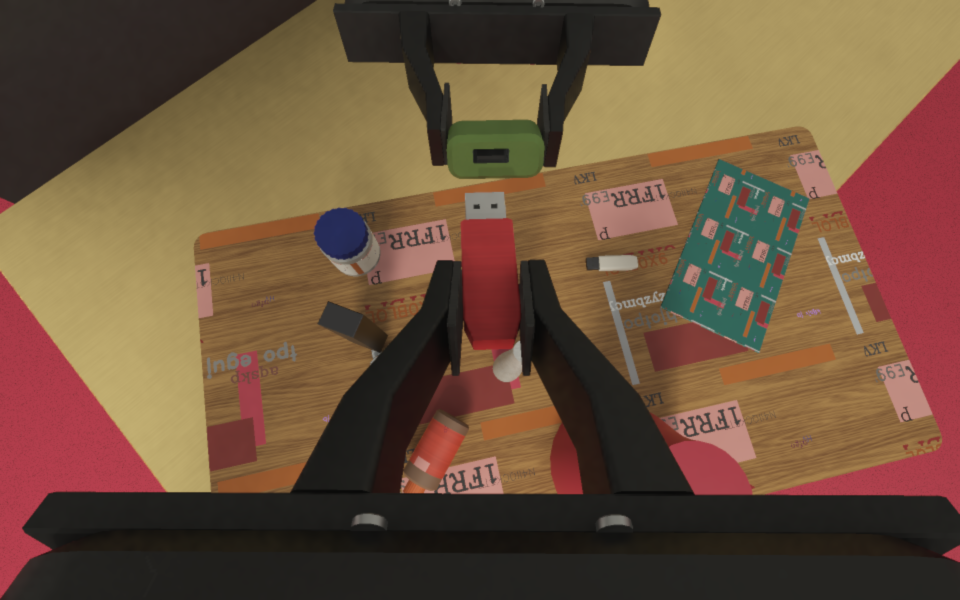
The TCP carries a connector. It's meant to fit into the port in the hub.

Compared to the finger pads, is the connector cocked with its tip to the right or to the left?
left
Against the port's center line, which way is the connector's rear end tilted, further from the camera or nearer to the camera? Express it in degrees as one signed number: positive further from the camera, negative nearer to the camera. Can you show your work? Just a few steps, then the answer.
If it were straight, the connector would be seen about 28° from end-on
It's seen about 48° from end-on
Its rear end leans 48 - 28 = 20° further from the camera, so its tip points nearer to the camera
So: 20
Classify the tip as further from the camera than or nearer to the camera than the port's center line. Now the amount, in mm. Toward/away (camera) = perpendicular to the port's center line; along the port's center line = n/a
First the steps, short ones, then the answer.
Tip at [484, 196], port at [491, 156]
Gap along the axis ≈ 24.5 mm
Pushed straight in, it lands at [482, 163]
Its miss has a component of 7.2 px further from the camera
Scale that way ≈ 2.76 px/mm
Offset = 7.2 / 2.76 = 2.6 mm
So: further, 2.6 mm
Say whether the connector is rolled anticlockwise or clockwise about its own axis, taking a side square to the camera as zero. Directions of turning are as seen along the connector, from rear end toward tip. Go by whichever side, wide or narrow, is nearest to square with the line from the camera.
clockwise
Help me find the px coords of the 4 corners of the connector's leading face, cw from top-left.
[464, 192], [504, 191], [503, 201], [465, 202]
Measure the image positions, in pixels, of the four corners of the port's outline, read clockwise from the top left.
[472, 149], [509, 148], [508, 162], [473, 163]
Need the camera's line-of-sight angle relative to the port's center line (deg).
23 deg
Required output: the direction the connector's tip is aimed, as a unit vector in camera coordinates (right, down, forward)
[-0.05, -0.88, 0.48]
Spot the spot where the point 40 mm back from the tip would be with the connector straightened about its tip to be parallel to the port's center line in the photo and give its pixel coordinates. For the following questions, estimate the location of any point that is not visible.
[488, 275]
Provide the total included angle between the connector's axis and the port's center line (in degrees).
21 deg
